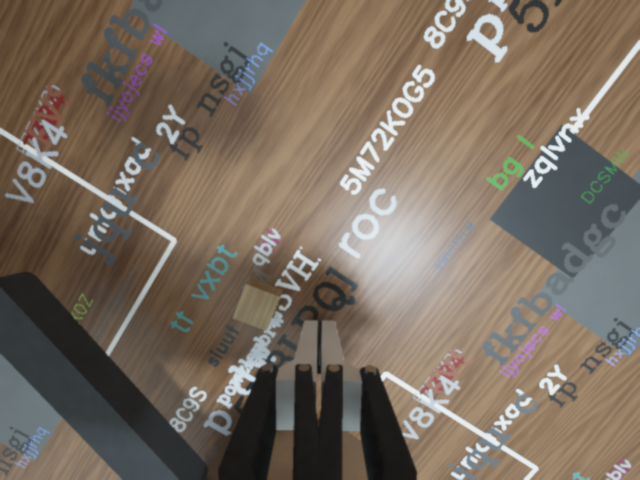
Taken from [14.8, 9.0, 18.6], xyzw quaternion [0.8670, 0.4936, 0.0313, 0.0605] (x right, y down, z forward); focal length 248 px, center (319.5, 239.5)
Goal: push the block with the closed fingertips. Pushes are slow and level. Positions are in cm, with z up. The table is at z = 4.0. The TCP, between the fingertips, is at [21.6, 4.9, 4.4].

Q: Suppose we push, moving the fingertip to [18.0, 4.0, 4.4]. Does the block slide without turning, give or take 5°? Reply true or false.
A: false

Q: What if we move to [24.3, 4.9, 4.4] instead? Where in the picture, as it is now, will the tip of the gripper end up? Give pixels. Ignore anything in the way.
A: [341, 372]

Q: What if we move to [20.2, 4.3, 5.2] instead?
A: [298, 330]
